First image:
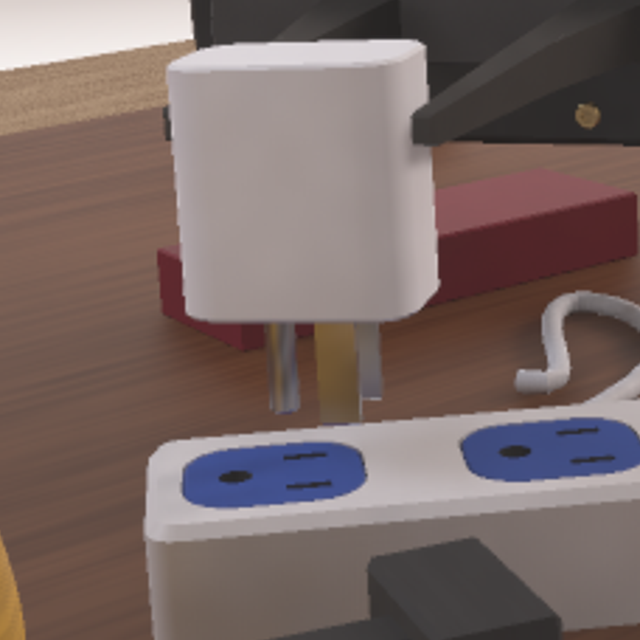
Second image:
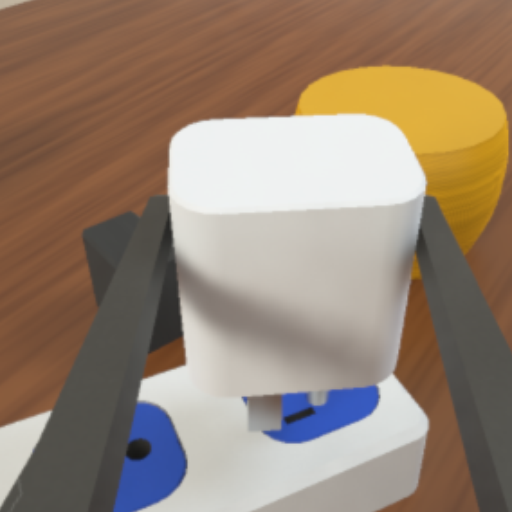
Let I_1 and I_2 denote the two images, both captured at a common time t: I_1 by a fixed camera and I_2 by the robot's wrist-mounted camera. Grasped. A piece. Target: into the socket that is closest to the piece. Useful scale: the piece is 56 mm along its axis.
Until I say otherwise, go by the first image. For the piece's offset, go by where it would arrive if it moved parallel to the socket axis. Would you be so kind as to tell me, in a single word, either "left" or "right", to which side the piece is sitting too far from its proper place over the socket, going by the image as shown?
right
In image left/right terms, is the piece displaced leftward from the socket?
No
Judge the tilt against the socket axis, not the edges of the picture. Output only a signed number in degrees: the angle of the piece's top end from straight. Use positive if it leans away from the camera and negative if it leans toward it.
2
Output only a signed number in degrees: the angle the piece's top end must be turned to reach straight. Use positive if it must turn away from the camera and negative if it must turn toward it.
-2
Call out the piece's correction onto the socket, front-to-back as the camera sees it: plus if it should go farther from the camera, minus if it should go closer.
-7.2 mm
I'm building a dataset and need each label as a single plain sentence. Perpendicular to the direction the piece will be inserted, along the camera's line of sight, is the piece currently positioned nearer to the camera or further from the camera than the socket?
It is positioned further from the camera.
